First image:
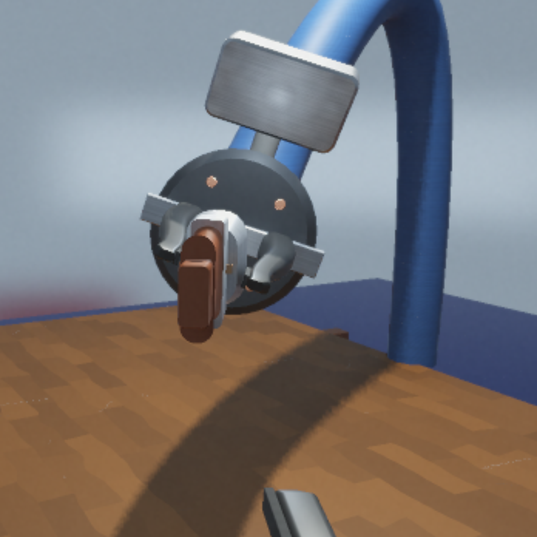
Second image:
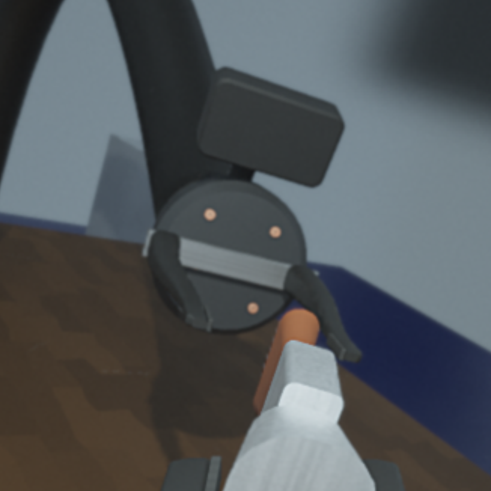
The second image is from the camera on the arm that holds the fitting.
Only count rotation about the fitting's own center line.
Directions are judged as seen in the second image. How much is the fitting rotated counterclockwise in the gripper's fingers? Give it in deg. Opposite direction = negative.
-17.4
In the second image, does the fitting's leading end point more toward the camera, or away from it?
away
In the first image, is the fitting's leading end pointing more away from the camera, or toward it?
toward
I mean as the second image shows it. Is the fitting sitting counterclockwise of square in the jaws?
no
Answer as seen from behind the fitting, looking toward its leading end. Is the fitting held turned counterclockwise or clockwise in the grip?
clockwise
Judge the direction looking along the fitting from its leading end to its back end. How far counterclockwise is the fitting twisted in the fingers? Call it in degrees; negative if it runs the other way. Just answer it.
+17.4
